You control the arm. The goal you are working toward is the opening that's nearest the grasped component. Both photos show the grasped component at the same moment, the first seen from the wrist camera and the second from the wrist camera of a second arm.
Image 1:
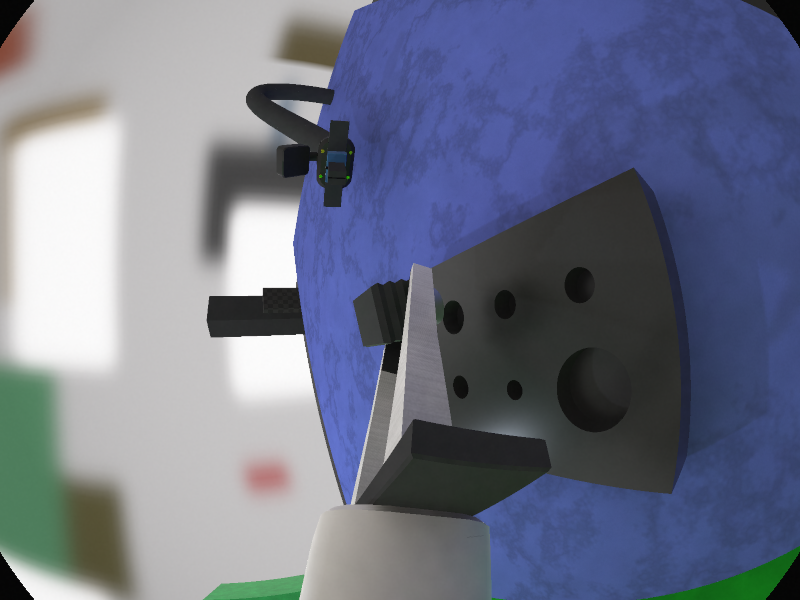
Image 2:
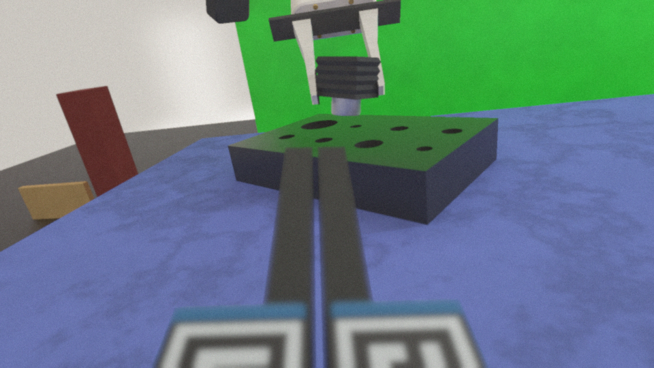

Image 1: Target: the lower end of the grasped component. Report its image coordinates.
x=433, y=305
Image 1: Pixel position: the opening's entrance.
x=452, y=317
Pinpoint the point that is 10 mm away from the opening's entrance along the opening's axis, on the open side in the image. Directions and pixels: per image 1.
x=441, y=318
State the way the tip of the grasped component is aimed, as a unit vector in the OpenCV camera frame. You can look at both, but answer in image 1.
[0.89, -0.17, 0.42]
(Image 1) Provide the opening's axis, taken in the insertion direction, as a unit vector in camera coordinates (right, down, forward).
[0.88, -0.01, 0.47]
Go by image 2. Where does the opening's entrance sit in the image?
x=368, y=143
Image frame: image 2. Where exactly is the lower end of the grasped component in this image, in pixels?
x=345, y=114
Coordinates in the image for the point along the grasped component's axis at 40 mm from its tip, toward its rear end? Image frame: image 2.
x=348, y=60
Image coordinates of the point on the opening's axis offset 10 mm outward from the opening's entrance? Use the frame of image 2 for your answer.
x=367, y=131
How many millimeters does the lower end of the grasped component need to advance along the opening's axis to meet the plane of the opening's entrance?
25.0 mm
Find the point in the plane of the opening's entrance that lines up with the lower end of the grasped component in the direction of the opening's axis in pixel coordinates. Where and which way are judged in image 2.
x=349, y=144
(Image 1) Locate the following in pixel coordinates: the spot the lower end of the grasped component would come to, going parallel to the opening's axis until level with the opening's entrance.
x=465, y=304
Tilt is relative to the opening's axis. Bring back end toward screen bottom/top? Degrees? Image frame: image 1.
Toward screen top, 8.9°
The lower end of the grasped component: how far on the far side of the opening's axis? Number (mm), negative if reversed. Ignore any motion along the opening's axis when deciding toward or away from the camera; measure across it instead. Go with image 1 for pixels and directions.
-13.8
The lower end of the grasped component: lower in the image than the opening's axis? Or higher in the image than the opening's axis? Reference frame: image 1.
Higher
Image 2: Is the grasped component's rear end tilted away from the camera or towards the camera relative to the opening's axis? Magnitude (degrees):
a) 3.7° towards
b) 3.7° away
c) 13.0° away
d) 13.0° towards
b
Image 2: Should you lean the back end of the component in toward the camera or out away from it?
toward
